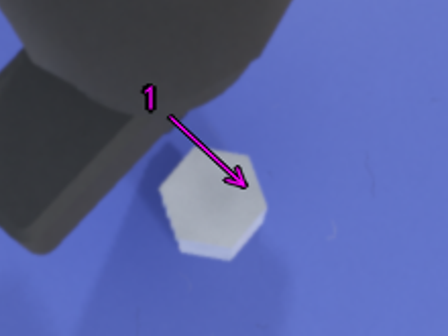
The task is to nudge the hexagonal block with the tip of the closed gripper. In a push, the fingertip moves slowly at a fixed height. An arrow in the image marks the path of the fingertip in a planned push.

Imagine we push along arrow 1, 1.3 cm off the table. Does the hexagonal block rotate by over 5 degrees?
Yes
